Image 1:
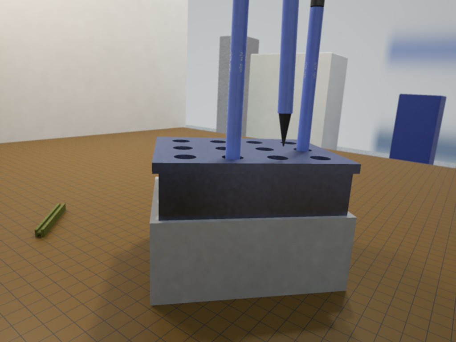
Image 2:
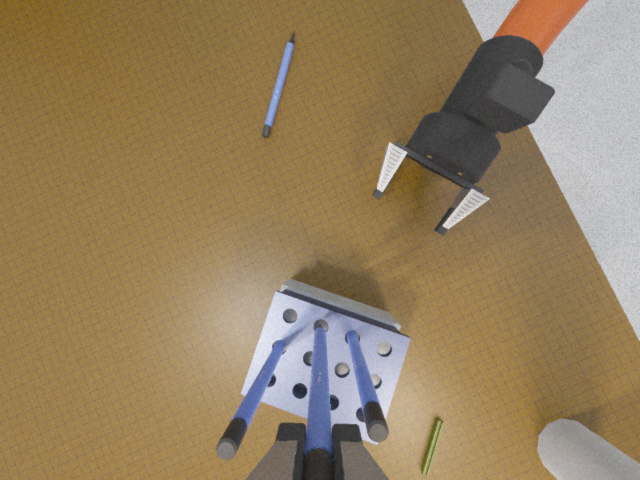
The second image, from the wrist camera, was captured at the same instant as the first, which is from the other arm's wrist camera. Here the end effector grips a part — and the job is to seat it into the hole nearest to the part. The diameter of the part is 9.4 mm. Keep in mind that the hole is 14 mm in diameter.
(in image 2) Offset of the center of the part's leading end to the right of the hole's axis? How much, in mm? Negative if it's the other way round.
-0.8
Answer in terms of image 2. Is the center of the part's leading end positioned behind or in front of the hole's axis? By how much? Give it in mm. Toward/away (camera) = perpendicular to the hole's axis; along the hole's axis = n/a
in front, 4.4 mm
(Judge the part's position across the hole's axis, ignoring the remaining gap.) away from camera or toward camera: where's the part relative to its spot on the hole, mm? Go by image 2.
toward camera, 4.4 mm
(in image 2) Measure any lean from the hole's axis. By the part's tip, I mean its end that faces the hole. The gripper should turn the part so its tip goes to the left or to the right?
So the tip goes to the right.
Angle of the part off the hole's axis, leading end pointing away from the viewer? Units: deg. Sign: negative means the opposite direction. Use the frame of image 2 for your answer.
-1
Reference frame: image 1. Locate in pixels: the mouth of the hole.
[277, 157]
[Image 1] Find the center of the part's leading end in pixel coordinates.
[283, 146]
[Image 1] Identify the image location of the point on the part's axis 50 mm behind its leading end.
[287, 64]
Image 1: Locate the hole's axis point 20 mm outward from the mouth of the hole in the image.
[280, 127]
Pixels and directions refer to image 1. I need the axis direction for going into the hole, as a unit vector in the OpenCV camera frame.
[-0.05, 0.97, 0.23]
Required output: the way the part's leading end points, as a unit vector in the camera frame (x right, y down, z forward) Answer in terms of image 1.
[-0.01, 0.97, 0.23]
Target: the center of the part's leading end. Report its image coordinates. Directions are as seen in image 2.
[320, 324]
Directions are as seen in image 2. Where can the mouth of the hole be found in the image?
[320, 326]
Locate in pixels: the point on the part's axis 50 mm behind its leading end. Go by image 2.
[320, 348]
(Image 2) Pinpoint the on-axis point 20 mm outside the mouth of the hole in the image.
[320, 334]
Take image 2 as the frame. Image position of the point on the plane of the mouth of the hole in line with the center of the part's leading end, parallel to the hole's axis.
[320, 322]
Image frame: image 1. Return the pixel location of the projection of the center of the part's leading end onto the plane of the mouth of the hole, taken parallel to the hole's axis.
[282, 159]
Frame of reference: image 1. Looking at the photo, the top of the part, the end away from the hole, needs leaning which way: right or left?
right
